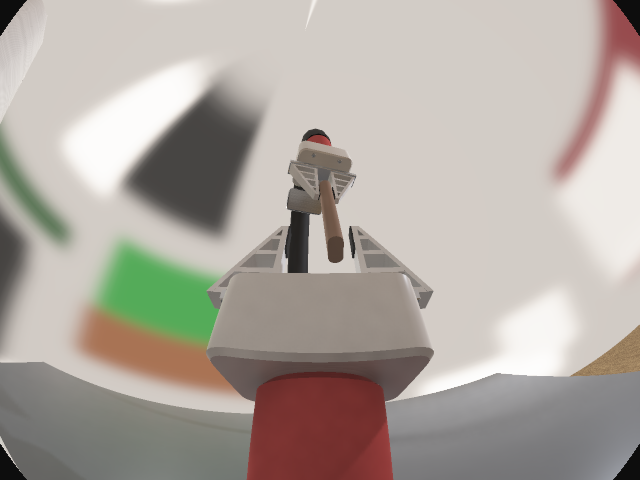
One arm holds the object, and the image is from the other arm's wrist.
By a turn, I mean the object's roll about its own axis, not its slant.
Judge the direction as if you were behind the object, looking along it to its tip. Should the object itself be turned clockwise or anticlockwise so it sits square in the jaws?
anticlockwise
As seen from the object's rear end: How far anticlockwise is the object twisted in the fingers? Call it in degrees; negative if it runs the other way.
-18
